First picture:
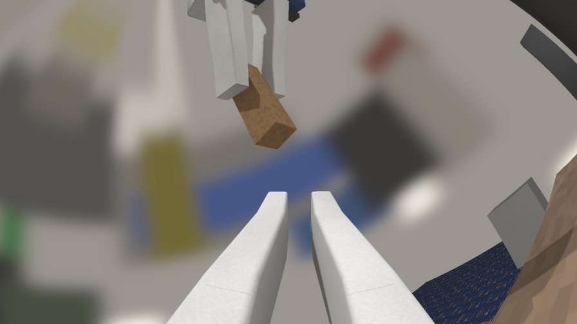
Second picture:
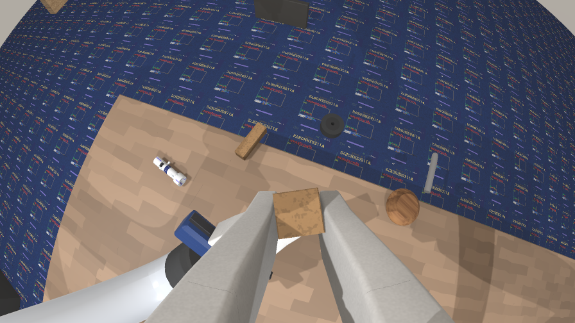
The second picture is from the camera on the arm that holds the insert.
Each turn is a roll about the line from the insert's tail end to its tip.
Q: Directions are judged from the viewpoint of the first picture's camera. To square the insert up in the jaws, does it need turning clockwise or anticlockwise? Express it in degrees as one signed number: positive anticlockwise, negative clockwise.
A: 8

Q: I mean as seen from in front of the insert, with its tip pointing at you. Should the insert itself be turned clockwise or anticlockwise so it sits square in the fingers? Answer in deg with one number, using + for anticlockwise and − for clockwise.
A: 8

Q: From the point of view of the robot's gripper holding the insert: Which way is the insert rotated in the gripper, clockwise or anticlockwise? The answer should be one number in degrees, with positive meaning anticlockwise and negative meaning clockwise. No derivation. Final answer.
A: 8

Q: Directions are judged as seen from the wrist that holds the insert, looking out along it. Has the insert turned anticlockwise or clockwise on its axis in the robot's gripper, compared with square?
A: Anticlockwise
